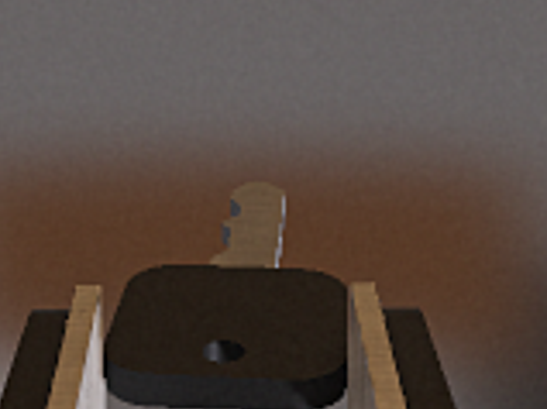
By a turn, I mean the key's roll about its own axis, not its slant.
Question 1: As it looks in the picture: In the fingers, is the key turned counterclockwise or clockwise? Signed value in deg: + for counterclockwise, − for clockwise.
0

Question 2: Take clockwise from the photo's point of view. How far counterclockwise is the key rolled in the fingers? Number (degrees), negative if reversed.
0
